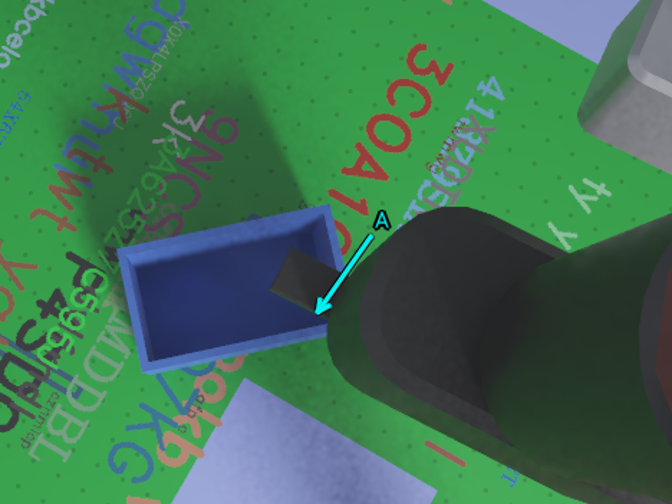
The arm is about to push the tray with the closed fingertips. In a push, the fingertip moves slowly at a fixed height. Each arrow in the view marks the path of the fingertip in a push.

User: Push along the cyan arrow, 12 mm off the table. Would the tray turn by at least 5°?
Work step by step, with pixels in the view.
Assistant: The push goes from (370, 236) to (318, 311).
In the view, it goes mostly down.
The center of mass is at (235, 294).
The push's line passes right of the center of mass.
Pushing down, right of the center of mass, turns it clockwise.
Answer: Yes.
